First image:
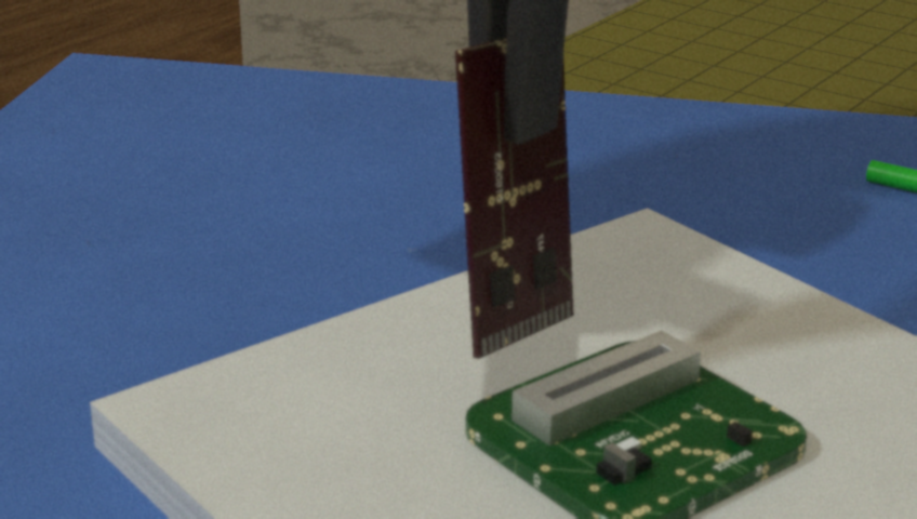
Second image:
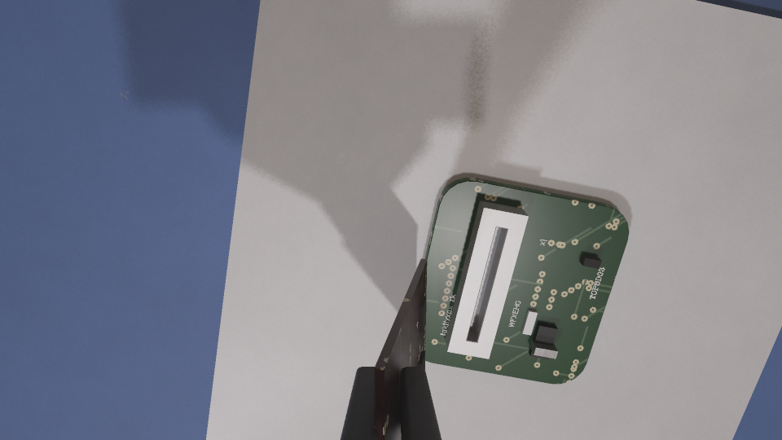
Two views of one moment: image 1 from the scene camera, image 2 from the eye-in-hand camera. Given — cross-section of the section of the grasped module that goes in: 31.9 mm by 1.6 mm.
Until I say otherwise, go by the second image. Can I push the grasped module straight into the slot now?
No. Tilt the grasped module's back end 7.8° right and 7.4° away from the camera, pivoting on its tip. Turn it 11.2° clockwise, as seen from its back end. Move the grasped module 18.2 mm right and 2.3 mm towards the camera. Then push it straight in.
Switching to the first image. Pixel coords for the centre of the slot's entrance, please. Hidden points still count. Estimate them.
(609, 370)
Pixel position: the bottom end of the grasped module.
(525, 336)
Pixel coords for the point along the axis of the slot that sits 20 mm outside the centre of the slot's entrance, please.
(614, 285)
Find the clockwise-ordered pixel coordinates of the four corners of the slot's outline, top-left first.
(543, 393), (661, 344), (671, 349), (553, 399)
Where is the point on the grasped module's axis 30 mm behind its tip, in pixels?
(518, 198)
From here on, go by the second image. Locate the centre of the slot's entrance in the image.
(486, 286)
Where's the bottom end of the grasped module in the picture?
(423, 317)
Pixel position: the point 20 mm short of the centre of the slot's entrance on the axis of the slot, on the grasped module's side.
(500, 320)
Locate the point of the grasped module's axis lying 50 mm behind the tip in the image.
(392, 418)
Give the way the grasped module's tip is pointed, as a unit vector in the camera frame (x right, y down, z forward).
[0.16, -0.20, 0.97]
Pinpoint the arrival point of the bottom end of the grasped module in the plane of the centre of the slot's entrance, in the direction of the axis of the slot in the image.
(422, 309)
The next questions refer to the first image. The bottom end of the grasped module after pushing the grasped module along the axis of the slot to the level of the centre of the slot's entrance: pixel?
(524, 355)
